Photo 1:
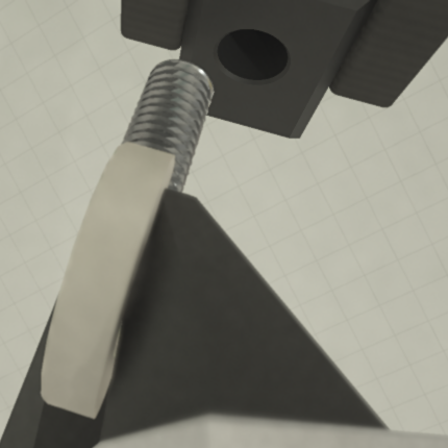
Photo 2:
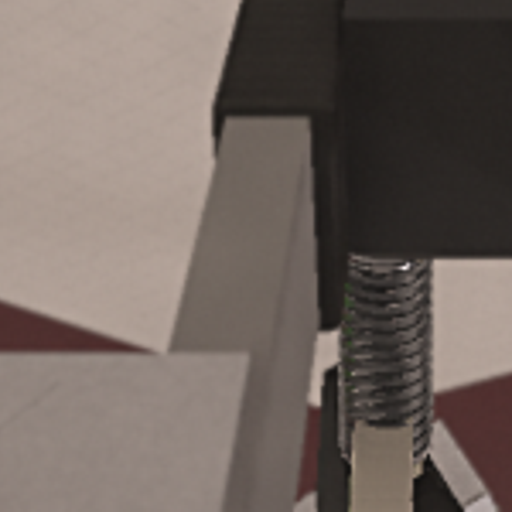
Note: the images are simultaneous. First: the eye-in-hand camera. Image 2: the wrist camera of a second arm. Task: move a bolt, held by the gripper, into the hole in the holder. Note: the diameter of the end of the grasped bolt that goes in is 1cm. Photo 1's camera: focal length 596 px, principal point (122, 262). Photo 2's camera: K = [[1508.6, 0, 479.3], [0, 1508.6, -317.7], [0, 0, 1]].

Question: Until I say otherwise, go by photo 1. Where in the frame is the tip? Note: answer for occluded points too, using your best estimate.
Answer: (181, 84)
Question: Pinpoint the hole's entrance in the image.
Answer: (251, 58)
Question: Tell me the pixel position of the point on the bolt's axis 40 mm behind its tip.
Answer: (94, 328)
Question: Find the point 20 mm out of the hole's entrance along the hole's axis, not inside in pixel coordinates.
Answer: (218, 171)
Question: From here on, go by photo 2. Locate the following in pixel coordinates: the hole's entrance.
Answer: (470, 175)
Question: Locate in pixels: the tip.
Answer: (385, 241)
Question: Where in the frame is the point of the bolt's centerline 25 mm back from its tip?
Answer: (386, 463)
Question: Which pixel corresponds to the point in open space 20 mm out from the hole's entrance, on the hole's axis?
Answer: (470, 341)
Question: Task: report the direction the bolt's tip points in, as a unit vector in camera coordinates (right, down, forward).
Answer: [0.00, -0.99, -0.15]
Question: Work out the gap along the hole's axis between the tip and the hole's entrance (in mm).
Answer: 7.8 mm
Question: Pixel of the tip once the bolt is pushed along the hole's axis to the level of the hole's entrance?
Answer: (384, 175)
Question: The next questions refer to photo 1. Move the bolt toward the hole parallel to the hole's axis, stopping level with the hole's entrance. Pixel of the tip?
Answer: (194, 43)
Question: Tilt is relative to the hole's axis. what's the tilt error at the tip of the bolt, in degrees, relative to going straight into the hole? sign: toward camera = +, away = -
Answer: -7°
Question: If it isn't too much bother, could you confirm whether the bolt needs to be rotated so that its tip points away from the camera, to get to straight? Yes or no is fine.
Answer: No
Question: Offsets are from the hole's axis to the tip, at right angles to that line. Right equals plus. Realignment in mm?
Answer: 8.7 mm
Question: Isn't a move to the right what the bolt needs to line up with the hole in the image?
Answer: Yes
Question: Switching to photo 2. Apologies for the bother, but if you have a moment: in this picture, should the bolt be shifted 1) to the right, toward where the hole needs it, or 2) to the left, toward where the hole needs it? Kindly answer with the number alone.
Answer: 1
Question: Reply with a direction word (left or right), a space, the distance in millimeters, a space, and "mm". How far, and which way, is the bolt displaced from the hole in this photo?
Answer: left 8.7 mm
